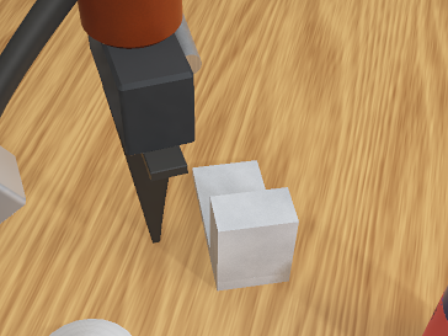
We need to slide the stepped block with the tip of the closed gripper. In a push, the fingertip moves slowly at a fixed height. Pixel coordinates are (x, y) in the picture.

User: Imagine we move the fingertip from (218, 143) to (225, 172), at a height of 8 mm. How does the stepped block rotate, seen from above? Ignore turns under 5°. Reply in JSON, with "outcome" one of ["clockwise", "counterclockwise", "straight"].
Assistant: {"outcome": "straight"}
